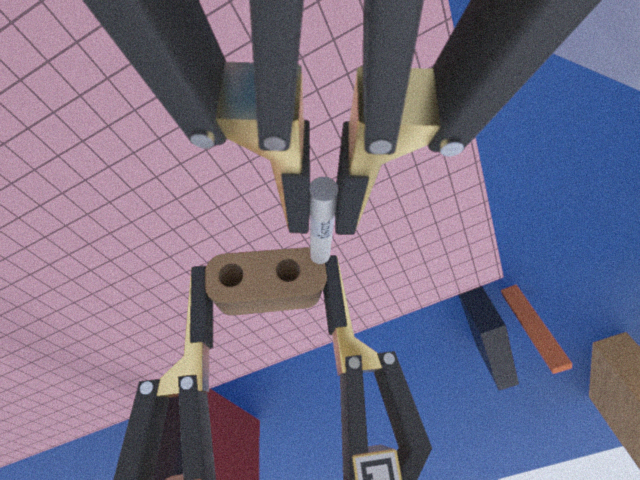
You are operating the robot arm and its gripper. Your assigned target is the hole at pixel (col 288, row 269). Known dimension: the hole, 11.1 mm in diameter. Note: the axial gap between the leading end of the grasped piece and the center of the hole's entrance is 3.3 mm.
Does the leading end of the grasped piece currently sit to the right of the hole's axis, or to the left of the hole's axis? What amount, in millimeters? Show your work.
Tip at [319, 255], hole at [288, 269]
Gap along the axis ≈ 3.3 mm
Pushed straight in, it lands at [319, 257]
Its miss has a component of 29.0 px to the right
Scale that way ≈ 2.18 px/mm
Offset = 29.0 / 2.18 = 13.3 mm
So: 13.3 mm right
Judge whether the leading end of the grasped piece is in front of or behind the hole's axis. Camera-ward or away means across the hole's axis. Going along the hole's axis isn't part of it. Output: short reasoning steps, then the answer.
Tip at [319, 255], hole at [288, 269]
Gap along the axis ≈ 3.3 mm
Pushed straight in, it lands at [319, 257]
Its miss has a component of 16.0 px away from the viewer
Scale that way ≈ 2.06 px/mm
Offset = 16.0 / 2.06 = 7.8 mm
So: behind
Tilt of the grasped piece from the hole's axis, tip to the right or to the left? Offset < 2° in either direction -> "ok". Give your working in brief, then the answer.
Tip at [319, 255]
50 mm back along its center line: [322, 201]
If it were straight, that would be at [333, 202]
The difference has a component of 10.5 px to the left
At about 3.04 px/mm, that's 10.5 / 3.04 = 3.5 mm
Its rear end leans asin(3.5 / 50) = 4° that way, so its tip points to the right
So: right
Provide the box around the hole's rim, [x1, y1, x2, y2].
[275, 258, 300, 281]
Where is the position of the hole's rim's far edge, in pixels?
[290, 258]
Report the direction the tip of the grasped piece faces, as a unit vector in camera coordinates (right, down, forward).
[-0.02, 0.39, 0.92]
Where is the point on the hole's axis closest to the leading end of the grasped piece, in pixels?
[288, 267]
